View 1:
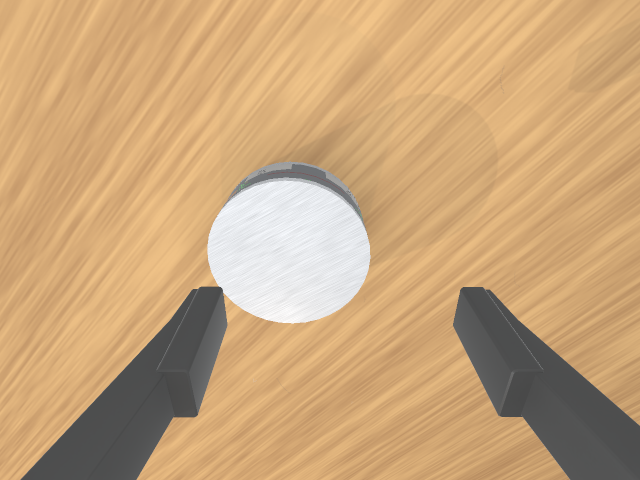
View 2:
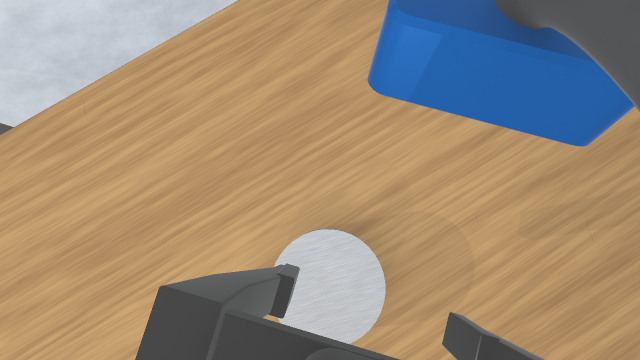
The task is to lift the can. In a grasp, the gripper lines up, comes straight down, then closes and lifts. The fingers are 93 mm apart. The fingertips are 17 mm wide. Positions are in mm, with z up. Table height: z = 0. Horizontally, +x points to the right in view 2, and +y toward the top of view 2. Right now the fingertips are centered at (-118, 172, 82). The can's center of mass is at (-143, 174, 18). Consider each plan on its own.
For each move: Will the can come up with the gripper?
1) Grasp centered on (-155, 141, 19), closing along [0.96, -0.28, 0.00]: No
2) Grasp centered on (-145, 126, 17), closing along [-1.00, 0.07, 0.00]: No
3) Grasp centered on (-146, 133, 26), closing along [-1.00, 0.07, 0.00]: No
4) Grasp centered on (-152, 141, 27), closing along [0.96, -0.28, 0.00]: No
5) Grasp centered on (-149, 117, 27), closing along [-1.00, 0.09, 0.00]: No
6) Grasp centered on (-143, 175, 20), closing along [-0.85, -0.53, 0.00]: Yes
